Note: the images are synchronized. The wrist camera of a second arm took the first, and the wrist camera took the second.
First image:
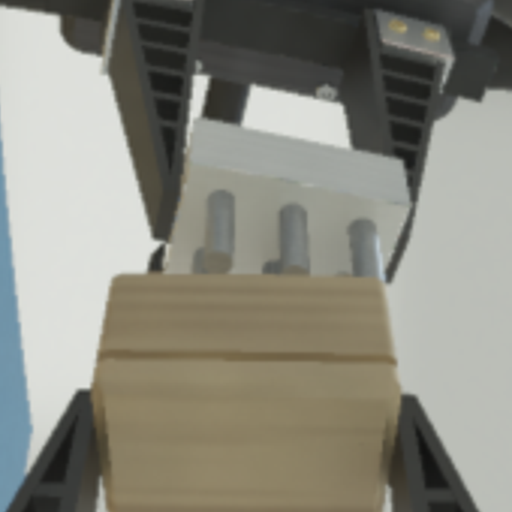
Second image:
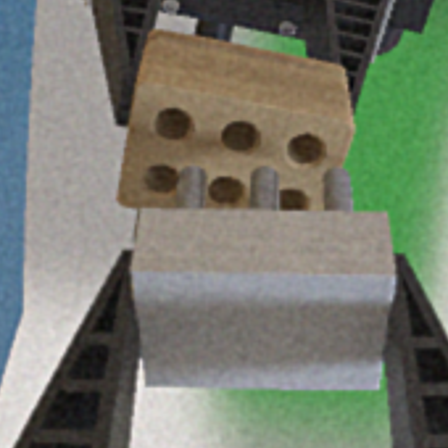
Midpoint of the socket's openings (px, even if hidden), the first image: (246, 347)
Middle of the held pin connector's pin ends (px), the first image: (285, 306)
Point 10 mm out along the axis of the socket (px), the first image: (247, 307)
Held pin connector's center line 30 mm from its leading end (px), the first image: (282, 197)
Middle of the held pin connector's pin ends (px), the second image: (264, 205)
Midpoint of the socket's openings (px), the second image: (231, 166)
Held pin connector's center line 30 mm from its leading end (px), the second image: (262, 332)
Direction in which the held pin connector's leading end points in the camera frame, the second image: [-0.02, -0.70, 0.72]
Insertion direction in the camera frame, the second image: [-0.04, -0.65, 0.76]
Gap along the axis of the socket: 10.4 mm
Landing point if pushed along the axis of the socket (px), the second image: (264, 171)
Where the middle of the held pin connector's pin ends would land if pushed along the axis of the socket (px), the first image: (286, 348)
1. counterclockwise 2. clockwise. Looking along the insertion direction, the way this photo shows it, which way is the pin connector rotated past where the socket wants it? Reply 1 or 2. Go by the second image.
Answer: 1
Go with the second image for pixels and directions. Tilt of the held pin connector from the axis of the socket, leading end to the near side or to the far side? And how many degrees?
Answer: Near side, 3.3 deg
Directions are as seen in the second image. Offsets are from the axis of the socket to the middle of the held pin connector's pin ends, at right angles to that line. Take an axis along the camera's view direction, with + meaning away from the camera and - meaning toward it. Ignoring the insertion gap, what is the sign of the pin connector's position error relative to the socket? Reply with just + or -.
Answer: +
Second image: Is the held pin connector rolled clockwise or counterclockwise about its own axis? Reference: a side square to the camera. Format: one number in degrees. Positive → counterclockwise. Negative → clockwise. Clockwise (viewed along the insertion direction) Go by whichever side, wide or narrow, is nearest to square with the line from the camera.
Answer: 0.0
